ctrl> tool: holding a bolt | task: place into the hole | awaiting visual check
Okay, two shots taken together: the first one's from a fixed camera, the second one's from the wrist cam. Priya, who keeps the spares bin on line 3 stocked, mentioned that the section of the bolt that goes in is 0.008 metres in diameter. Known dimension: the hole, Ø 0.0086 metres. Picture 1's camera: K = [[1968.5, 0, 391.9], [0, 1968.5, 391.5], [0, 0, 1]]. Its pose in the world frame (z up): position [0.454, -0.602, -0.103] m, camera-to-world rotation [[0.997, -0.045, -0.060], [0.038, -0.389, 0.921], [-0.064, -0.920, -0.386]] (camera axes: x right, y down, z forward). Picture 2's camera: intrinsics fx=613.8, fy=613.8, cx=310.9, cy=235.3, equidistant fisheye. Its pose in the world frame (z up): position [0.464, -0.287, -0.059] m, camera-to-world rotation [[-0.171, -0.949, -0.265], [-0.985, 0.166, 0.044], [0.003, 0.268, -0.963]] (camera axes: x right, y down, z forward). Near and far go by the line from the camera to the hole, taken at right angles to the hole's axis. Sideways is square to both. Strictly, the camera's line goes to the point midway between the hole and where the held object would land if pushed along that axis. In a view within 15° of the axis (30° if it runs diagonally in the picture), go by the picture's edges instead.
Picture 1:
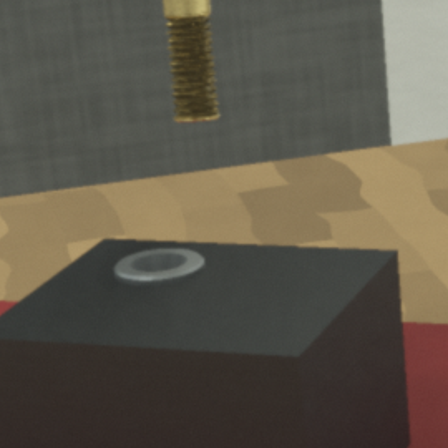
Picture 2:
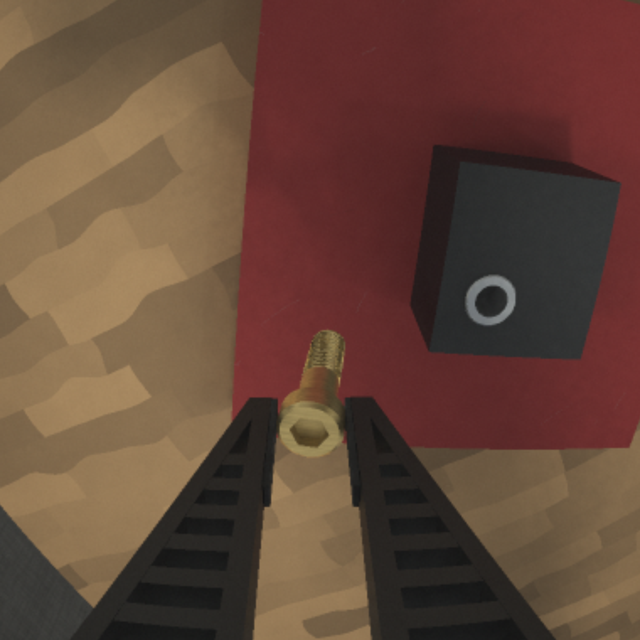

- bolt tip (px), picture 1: (196,118)
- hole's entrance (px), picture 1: (158,262)
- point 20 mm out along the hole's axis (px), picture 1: (143,133)
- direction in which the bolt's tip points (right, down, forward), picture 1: [0.06, 0.96, 0.27]
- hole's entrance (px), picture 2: (491,301)
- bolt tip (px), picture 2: (328,344)
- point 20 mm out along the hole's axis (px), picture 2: (515,334)
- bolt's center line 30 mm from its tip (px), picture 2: (312,416)
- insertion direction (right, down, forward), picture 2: [0.00, -0.27, 0.96]
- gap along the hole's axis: 1.1 cm
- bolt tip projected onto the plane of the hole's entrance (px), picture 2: (327,324)
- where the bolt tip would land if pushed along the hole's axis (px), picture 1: (203,182)
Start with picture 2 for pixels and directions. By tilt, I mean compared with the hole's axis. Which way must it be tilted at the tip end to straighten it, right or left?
left
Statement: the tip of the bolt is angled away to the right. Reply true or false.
true
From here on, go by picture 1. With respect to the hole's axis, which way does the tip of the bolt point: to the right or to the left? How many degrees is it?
left, 1.1 degrees
